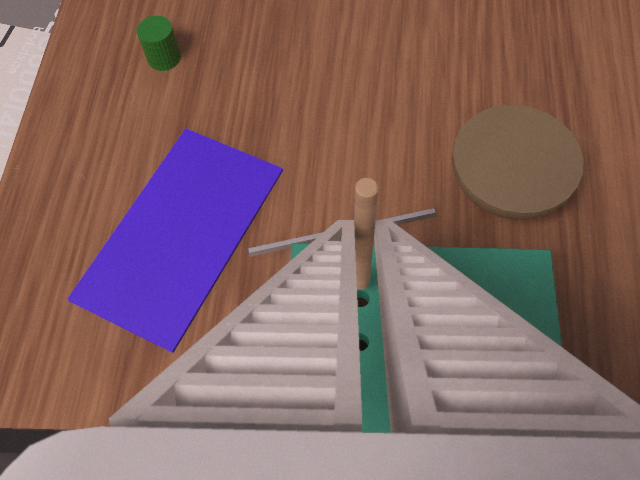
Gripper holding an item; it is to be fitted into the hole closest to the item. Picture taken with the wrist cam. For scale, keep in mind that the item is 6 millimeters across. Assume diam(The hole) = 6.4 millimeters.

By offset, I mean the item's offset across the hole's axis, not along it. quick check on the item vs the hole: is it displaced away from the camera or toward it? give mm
away from the camera, 3 mm

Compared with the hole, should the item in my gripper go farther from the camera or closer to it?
It should go closer to the camera.
